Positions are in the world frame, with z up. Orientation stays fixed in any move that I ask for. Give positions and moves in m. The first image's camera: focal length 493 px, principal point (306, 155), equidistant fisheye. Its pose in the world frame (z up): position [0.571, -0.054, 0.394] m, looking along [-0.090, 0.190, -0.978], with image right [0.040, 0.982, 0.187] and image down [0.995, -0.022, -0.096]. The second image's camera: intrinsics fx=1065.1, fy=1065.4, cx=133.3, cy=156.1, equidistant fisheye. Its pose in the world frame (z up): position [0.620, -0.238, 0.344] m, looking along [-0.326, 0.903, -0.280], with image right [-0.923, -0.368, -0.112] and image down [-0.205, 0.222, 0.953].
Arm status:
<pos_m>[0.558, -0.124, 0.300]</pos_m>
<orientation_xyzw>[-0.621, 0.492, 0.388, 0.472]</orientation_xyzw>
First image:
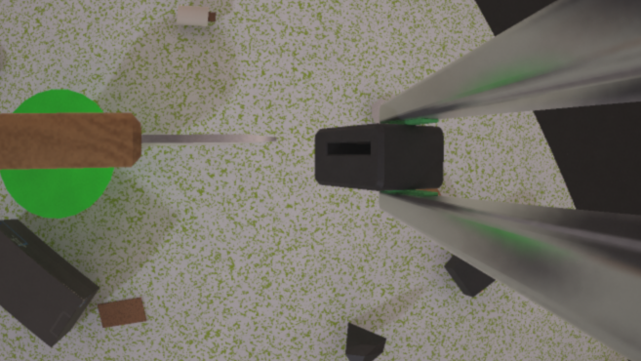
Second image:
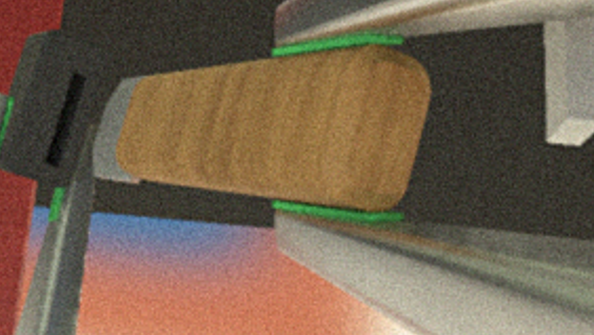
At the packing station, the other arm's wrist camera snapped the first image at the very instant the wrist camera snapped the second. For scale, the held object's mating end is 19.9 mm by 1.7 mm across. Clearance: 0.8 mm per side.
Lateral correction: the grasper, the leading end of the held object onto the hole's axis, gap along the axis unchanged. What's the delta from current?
[0.002, 0.000, -0.001]
